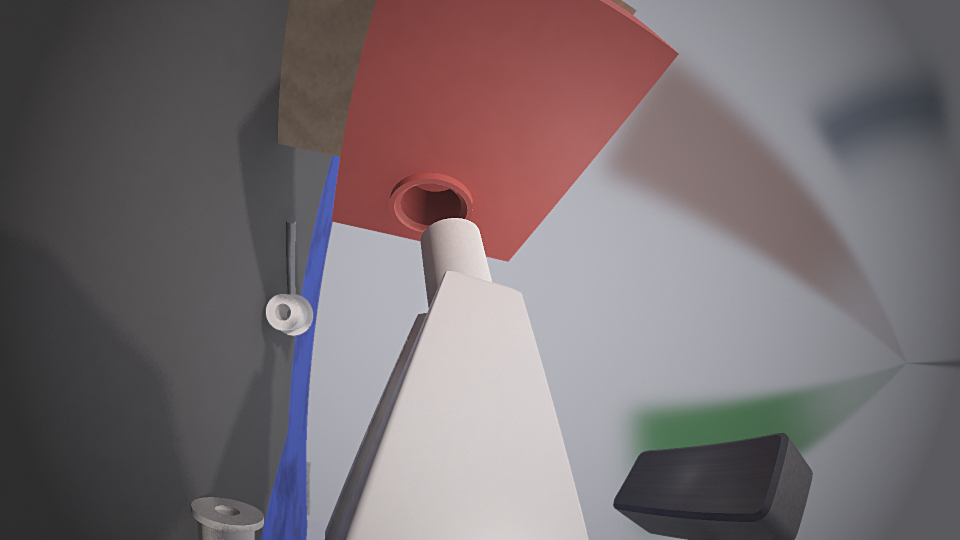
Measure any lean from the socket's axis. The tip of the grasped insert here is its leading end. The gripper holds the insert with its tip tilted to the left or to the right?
The tip is tilted to the left.
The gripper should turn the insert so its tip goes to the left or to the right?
So the tip goes to the right.
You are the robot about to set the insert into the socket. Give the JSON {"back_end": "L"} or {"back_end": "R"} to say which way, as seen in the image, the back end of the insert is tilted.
{"back_end": "R"}
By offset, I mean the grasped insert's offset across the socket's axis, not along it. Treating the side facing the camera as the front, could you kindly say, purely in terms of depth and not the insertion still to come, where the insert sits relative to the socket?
Behind it
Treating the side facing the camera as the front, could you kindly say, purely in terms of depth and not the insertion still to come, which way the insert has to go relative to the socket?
Toward the front
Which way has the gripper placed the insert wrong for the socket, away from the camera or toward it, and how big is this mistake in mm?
Away from the camera, 3 mm.
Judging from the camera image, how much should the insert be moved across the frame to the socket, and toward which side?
5 mm toward the left
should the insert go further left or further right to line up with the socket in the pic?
further left
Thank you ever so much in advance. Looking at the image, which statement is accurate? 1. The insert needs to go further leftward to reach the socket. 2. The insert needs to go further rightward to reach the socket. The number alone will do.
1
